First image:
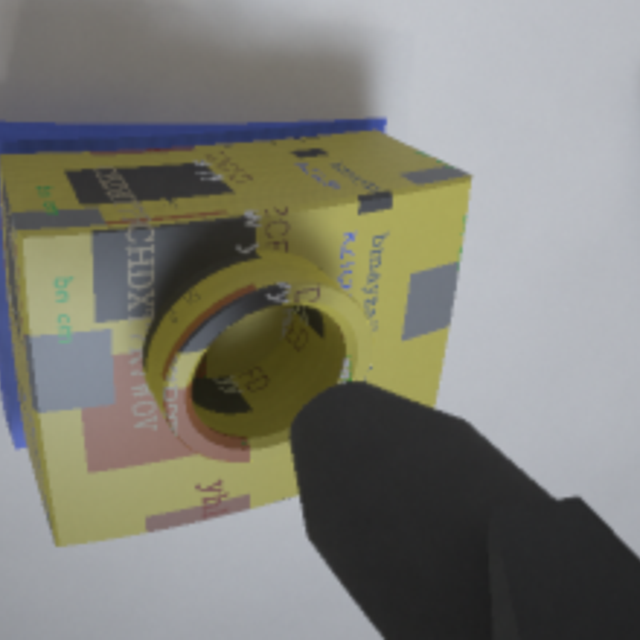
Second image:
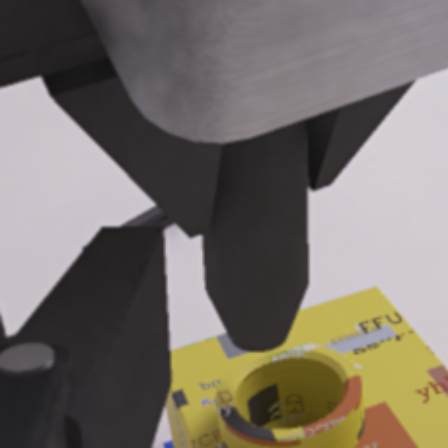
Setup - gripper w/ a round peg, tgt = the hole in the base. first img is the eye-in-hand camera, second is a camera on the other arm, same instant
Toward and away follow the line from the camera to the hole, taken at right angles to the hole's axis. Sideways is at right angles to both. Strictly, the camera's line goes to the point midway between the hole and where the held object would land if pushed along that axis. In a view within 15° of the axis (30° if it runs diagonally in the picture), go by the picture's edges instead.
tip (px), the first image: (335, 418)
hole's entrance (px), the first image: (275, 380)
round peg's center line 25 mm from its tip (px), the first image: (462, 560)
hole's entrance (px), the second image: (288, 387)
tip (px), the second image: (259, 335)
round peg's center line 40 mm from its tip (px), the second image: (252, 163)
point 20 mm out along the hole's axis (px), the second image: (278, 312)
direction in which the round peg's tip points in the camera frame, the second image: [0.00, 0.92, 0.38]
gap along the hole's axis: 16 mm
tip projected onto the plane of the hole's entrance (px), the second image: (267, 395)
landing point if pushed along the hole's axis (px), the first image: (276, 352)
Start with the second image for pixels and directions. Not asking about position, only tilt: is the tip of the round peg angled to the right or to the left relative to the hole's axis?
left
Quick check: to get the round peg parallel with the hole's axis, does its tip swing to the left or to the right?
right
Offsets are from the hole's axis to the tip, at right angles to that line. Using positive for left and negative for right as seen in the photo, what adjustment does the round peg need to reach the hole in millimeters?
-5 mm
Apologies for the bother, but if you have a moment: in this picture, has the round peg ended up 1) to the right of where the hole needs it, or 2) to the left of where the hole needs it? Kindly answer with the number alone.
2
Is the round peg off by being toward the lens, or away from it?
Toward the lens, 1 mm.
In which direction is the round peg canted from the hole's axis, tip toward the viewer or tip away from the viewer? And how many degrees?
toward, 2°
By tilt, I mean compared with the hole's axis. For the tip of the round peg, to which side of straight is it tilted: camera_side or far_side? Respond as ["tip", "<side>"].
["tip", "camera_side"]
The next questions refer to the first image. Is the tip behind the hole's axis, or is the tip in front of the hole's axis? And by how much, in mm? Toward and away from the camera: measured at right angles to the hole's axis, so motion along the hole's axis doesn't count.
in front, 4 mm
